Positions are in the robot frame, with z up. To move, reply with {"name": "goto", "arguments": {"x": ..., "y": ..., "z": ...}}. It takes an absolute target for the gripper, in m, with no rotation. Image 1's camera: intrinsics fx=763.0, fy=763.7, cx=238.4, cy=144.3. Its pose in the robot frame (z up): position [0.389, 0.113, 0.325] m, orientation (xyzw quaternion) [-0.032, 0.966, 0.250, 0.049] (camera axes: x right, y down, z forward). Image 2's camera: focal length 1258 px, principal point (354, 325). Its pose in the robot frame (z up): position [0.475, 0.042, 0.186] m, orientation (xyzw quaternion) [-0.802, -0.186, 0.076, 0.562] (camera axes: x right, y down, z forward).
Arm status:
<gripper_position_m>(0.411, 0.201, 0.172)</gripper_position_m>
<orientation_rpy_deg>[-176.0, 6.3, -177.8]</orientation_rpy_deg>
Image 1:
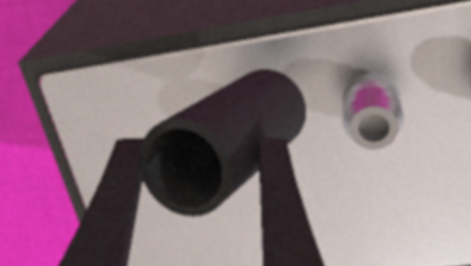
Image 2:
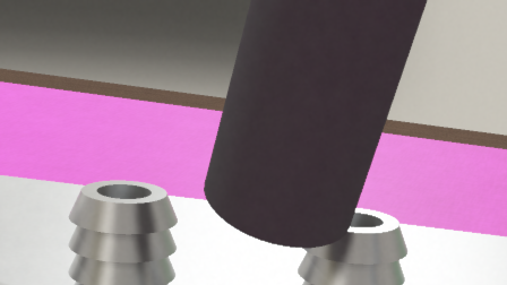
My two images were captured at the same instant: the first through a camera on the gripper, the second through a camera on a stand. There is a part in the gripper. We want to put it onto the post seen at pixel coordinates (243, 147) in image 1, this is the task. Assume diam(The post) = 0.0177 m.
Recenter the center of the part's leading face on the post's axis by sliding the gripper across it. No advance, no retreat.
{"name": "goto", "arguments": {"x": 0.418, "y": 0.217, "z": 0.172}}

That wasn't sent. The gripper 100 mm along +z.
{"name": "goto", "arguments": {"x": 0.411, "y": 0.201, "z": 0.272}}
